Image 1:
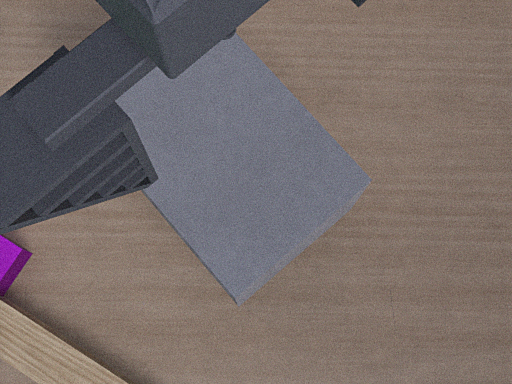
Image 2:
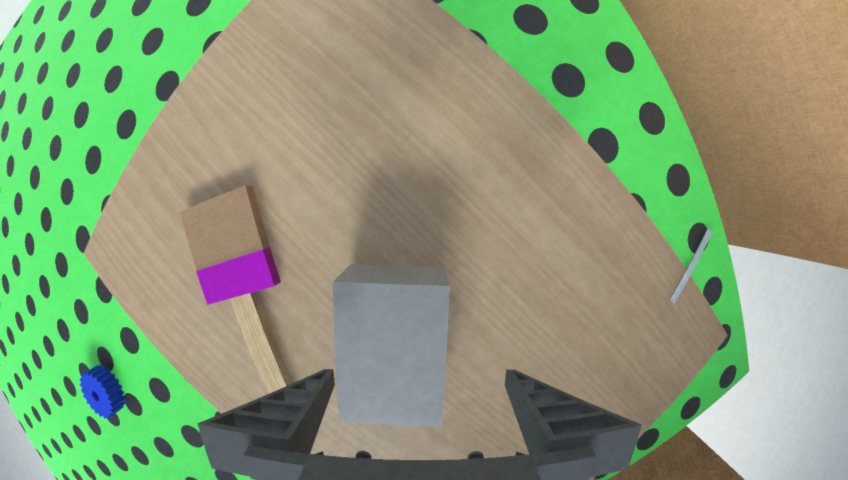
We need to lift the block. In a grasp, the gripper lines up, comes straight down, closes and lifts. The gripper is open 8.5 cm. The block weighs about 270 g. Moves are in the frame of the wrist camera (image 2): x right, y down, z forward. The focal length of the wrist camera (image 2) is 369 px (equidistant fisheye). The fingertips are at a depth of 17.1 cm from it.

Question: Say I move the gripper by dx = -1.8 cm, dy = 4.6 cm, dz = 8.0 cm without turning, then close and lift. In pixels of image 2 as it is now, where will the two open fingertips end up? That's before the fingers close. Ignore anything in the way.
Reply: (339, 394) and (454, 396)

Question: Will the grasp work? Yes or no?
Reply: No

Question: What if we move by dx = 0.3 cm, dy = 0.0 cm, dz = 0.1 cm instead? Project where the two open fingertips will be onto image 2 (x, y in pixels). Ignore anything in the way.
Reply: (340, 376) and (510, 376)

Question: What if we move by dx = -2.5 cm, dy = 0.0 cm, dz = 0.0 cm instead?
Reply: (287, 373) and (455, 379)

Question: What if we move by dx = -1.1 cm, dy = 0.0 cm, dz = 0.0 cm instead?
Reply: (312, 375) and (482, 378)

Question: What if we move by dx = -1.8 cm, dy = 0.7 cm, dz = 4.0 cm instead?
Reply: (321, 363) and (461, 366)

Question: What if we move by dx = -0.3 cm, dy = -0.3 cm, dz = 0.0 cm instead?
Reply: (328, 371) and (499, 372)

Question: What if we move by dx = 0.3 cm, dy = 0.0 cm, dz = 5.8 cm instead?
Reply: (360, 345) and (491, 345)

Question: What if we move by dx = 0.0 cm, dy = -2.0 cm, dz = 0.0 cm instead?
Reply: (332, 338) and (507, 339)

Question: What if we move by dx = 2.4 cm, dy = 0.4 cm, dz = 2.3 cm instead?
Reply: (387, 370) and (538, 366)
